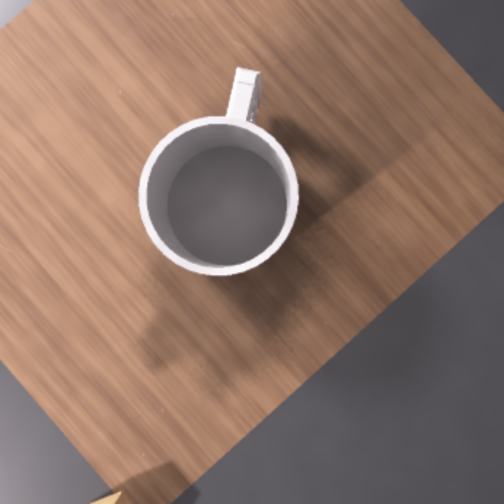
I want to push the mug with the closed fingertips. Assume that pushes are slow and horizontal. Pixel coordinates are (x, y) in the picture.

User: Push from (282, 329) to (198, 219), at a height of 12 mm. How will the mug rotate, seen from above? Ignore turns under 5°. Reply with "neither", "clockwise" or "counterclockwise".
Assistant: clockwise
